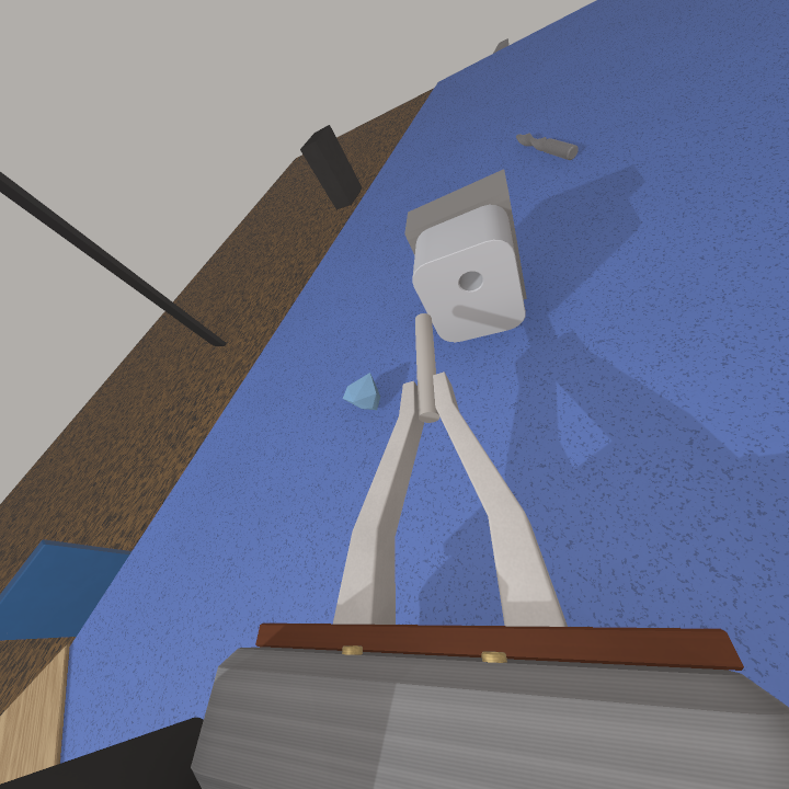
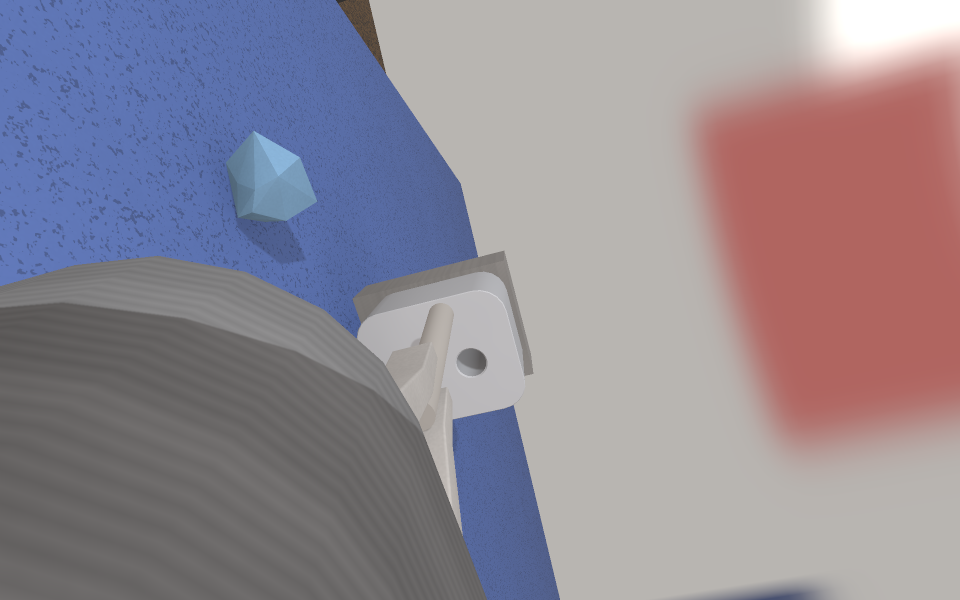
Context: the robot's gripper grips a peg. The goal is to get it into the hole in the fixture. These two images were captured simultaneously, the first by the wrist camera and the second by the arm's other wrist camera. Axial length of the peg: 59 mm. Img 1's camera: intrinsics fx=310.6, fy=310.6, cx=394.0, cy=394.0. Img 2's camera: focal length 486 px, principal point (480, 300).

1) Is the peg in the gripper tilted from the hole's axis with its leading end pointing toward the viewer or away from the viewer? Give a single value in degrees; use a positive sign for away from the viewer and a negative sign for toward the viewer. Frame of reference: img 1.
2
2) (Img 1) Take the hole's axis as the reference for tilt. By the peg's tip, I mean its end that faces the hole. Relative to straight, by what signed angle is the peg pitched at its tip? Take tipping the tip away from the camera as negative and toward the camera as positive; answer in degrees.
-2°
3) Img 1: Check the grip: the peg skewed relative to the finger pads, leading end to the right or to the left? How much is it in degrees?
right, 1°
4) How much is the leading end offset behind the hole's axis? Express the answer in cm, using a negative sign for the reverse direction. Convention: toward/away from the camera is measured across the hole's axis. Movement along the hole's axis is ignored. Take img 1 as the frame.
1.1
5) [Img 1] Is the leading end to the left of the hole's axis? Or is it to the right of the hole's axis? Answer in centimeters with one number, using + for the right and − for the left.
-2.4
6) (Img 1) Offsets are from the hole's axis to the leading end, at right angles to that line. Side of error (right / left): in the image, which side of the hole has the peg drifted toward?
Left
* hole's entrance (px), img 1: (470, 282)
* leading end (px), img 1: (423, 319)
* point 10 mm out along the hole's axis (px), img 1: (471, 295)
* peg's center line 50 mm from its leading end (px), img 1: (428, 399)
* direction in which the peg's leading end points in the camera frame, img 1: [0.01, -0.82, 0.57]
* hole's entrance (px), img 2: (471, 363)
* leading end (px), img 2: (441, 314)
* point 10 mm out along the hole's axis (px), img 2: (469, 374)
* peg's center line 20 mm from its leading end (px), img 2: (434, 340)
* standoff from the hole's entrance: 1.4 cm
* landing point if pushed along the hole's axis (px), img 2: (446, 302)
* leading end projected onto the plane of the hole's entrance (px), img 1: (424, 300)
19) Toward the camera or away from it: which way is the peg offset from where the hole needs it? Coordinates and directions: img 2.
Toward
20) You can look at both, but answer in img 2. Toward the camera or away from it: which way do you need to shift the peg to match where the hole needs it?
Away
